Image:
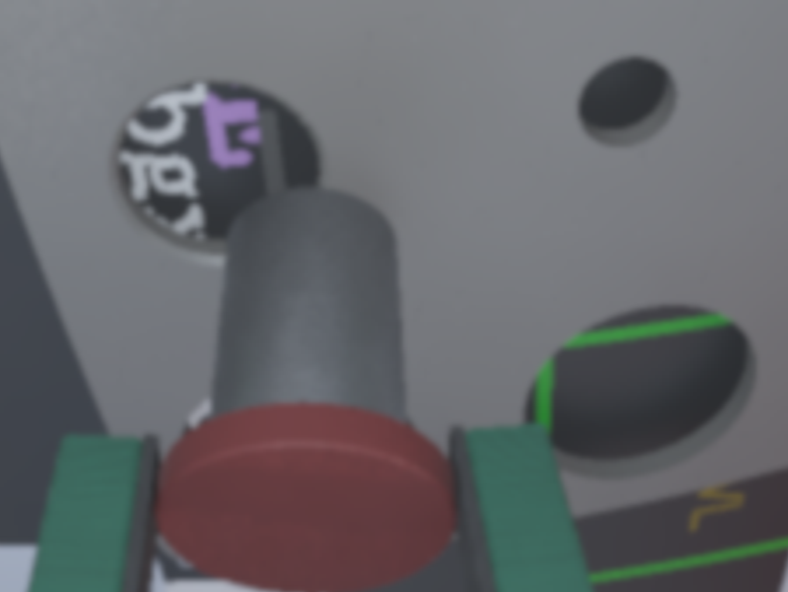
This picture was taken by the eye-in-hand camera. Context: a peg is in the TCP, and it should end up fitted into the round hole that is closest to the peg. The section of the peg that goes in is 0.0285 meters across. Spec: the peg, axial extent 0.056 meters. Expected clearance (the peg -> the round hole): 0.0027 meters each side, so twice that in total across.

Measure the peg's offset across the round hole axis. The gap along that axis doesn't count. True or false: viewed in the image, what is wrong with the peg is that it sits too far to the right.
True

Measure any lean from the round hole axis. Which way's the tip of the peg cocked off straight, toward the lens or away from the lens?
Toward

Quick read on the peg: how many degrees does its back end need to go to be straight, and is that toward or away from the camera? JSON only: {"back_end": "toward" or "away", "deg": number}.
{"back_end": "toward", "deg": 9}

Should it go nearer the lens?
Yes

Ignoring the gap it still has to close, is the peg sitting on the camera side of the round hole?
No
